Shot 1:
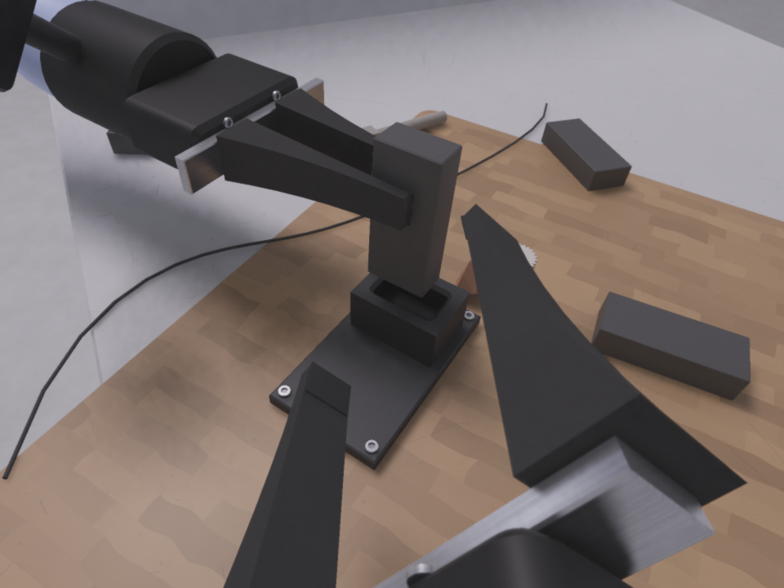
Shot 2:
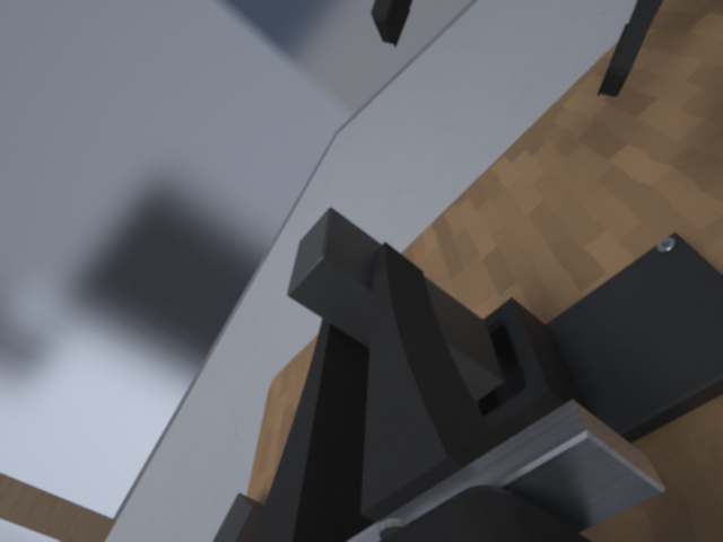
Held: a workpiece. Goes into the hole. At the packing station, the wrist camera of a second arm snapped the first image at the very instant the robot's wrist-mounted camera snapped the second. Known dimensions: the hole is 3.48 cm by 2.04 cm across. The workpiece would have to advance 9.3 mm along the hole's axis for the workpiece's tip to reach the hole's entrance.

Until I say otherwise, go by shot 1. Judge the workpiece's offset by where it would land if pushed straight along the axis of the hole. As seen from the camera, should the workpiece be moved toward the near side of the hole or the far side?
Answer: near
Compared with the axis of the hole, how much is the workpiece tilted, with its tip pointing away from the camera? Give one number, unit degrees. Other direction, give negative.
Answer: -1
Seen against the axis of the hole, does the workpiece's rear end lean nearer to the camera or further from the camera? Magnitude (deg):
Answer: 1 degree further
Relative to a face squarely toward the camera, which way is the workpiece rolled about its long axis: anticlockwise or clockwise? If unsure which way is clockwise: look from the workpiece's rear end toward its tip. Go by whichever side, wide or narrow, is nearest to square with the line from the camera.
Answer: clockwise
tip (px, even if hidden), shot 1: (403, 275)
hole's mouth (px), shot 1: (410, 292)
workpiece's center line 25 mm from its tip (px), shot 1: (407, 236)
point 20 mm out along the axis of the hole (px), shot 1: (414, 264)
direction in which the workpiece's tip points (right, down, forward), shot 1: [-0.06, 0.70, 0.71]
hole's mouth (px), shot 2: (490, 365)
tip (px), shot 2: (476, 363)
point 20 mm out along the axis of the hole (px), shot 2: (453, 338)
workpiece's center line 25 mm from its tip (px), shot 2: (426, 328)
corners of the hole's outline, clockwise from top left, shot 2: (463, 349), (501, 320), (523, 385), (478, 415)
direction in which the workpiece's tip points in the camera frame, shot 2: [0.77, 0.54, 0.34]
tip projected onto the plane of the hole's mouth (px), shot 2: (493, 375)
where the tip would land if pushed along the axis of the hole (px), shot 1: (401, 287)
